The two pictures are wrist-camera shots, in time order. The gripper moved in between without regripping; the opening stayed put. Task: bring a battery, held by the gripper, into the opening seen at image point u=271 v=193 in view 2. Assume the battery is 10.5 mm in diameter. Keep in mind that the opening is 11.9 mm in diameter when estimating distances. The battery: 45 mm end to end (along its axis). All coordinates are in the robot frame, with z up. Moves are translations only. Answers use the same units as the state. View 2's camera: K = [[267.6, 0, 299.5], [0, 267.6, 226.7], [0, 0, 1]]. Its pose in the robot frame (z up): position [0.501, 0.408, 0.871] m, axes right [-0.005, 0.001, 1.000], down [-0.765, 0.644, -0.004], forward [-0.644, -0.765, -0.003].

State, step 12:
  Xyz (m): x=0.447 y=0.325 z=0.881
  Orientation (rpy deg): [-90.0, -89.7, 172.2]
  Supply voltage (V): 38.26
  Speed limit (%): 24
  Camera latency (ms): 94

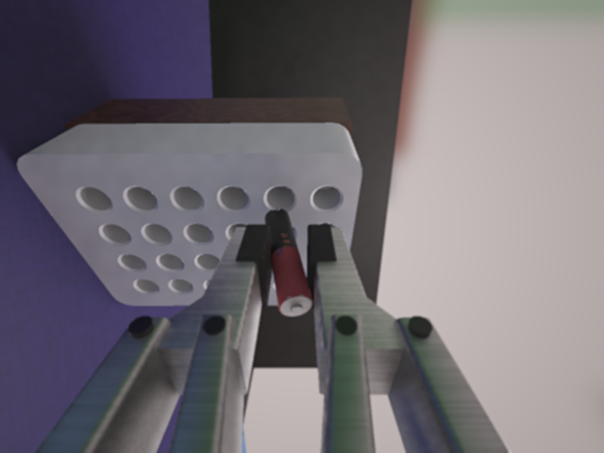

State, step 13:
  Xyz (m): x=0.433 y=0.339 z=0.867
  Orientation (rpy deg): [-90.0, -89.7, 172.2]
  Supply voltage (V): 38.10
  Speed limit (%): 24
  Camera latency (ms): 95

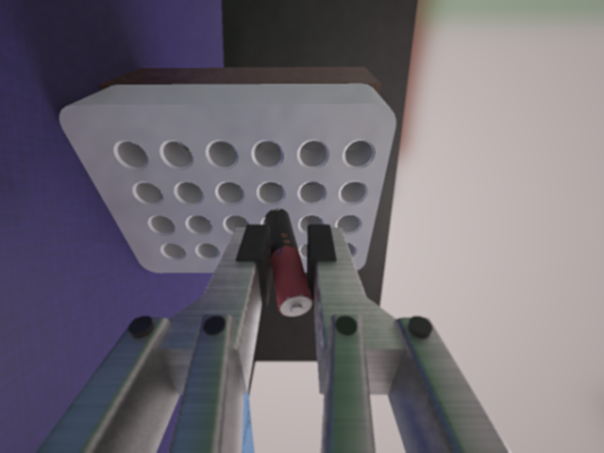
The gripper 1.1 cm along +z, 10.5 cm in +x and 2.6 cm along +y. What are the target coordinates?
x=0.538 y=0.365 z=0.878
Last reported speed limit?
24%
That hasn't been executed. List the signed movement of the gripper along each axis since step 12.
x=-0.014 y=0.014 z=-0.014
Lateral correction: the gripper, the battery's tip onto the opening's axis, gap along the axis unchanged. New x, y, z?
x=0.433 y=0.339 z=0.863
